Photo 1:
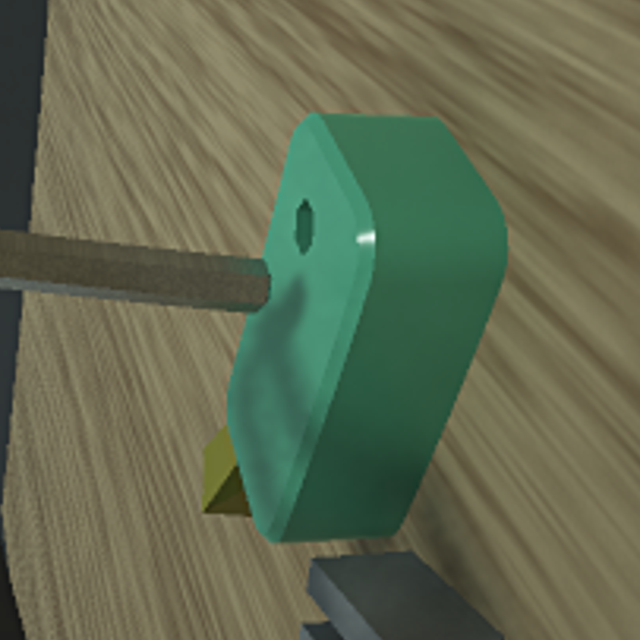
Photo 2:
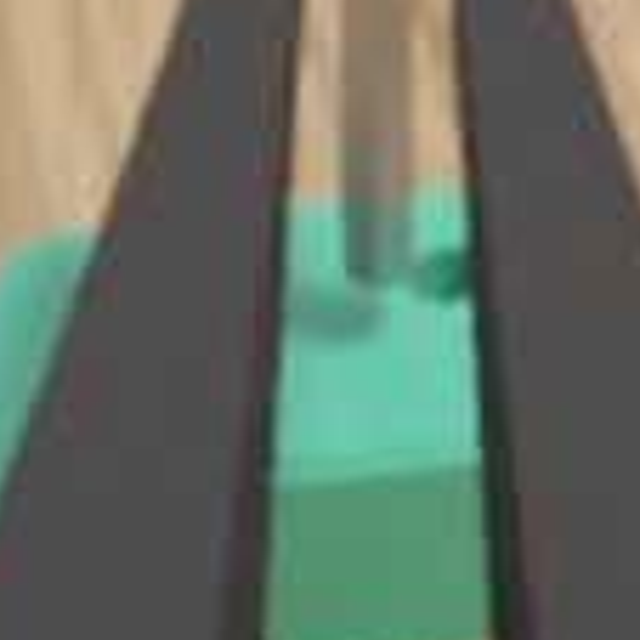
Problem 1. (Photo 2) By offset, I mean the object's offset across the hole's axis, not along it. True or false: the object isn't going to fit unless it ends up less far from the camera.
False
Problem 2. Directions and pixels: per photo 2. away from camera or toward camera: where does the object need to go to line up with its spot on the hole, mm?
away from camera, 5.7 mm
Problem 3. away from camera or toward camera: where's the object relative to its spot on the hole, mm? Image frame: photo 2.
toward camera, 5.7 mm
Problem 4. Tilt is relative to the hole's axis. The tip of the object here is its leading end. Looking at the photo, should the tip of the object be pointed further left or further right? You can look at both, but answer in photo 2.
It should be pointed further right.
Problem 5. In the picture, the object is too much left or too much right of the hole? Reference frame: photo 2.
Too much left
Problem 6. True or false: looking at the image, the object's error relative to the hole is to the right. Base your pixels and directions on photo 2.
False
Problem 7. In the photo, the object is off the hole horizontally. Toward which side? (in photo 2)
The left side
